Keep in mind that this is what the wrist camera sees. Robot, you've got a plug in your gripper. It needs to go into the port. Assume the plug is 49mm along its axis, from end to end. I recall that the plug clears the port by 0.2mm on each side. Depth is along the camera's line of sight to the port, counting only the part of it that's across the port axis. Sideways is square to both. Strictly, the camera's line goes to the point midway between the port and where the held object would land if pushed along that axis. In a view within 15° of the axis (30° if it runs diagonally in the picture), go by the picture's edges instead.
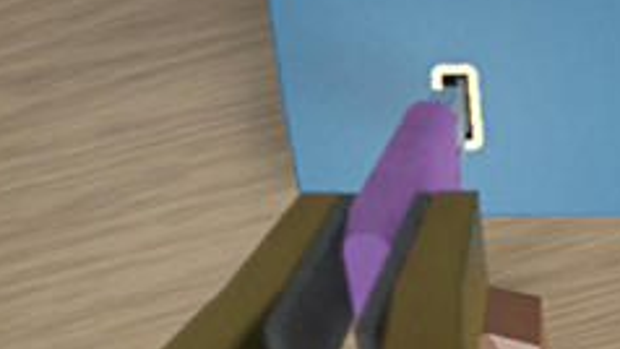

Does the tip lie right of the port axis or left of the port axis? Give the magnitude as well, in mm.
0 mm

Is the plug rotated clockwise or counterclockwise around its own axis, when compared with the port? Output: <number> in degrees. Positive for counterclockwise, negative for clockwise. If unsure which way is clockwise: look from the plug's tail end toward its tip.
0

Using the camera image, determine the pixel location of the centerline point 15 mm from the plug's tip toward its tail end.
(430, 162)

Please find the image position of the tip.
(450, 121)

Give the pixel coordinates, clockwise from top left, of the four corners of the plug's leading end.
(433, 87), (460, 86), (467, 155), (440, 155)

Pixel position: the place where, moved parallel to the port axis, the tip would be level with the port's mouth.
(457, 108)

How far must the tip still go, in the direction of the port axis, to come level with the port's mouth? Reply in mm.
6 mm

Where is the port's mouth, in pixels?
(457, 107)

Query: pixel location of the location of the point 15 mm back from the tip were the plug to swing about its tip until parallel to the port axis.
(430, 162)

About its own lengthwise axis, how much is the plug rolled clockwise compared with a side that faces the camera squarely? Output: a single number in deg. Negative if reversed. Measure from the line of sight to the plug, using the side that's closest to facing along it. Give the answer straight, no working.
-29

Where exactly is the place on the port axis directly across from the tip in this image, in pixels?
(450, 120)

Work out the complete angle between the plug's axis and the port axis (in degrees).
0
